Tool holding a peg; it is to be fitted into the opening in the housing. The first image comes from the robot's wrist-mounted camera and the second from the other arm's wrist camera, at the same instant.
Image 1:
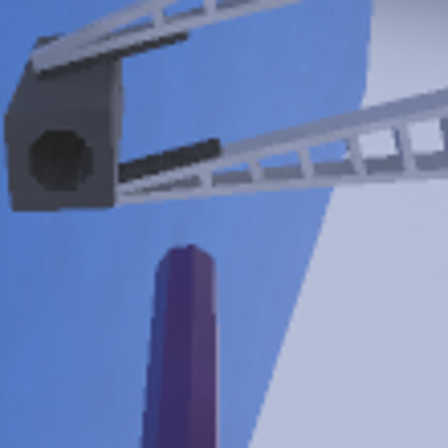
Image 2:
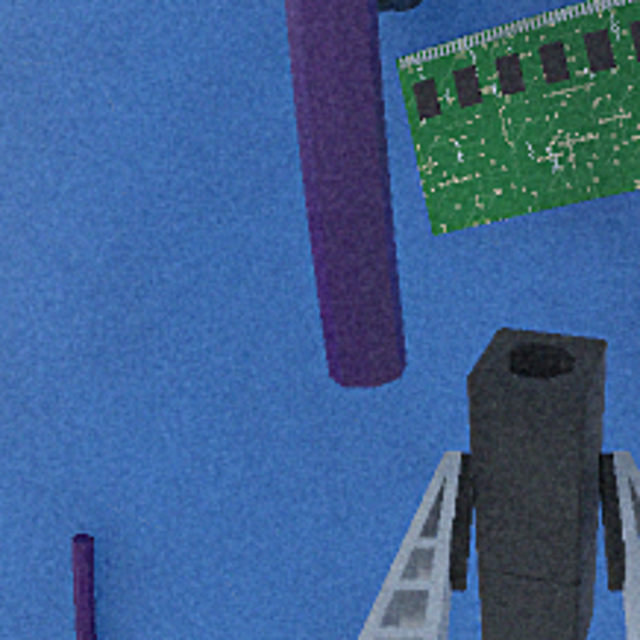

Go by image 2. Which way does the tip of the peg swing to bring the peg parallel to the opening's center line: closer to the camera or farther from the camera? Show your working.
Tip at x=368, y=370
30 mm back along its center line: x=344, y=154
If it were straight, that would be at x=346, y=157
The difference has a component of 3.4 px farther from the camera
At about 2.29 px/mm, that's 3.4 / 2.29 = 1.5 mm
Its back end leans asin(1.5 / 30) = 3° that way, so its tip points closer to the camera
Answer: farther
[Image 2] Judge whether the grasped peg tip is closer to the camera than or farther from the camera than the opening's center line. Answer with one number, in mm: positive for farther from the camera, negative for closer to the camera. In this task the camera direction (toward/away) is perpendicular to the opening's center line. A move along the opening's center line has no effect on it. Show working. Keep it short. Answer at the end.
Image 2: tip at x=368, y=370, opening at x=539, y=359
Image 1: tip at x=187, y=272, opening at x=59, y=160
Let g be the gap along the axis, d the offset away from image 2's camera, and s the offset to the right in image 2
s ≈ -25.0 mm
In image 2 it looks -1.4 mm out along the axis: 0.88 g + 0.48 d + 0.05 s = -1.4
In image 1 it looks 25.6 mm across the axis (right is positive): -0.81 d - 0.59 s = 25.6
Solving: g = 7.1 mm, d = -13.4 mm
Answer: -13.4
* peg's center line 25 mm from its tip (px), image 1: x=184, y=341
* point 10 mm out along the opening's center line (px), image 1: x=55, y=179
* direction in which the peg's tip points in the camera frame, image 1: [0.00, -0.58, 0.81]
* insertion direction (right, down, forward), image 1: [-0.04, -0.55, 0.83]
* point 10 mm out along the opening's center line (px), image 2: x=539, y=300
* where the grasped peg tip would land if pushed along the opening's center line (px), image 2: x=373, y=415
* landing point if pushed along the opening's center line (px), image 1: x=186, y=256
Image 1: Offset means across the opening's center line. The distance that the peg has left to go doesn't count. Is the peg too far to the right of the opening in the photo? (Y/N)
Y
